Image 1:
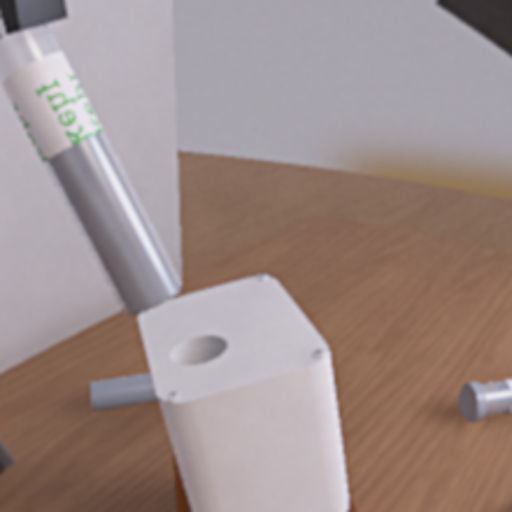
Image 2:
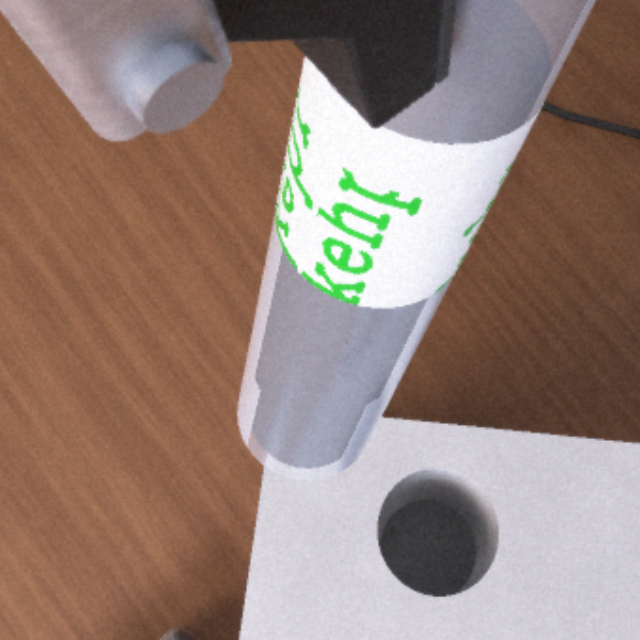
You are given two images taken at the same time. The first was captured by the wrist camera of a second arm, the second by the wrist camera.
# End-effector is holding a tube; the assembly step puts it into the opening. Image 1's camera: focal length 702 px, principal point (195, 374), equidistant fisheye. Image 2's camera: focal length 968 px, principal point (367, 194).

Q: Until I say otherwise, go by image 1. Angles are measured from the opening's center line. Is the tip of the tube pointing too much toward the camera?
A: Yes
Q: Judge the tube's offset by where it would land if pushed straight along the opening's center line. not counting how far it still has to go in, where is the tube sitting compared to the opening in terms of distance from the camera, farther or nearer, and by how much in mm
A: nearer, 26.1 mm
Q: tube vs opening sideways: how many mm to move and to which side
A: 11.9 mm, right
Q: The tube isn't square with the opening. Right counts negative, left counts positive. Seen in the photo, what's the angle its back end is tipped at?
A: 12°
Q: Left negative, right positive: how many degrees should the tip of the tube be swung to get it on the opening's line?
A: -12°
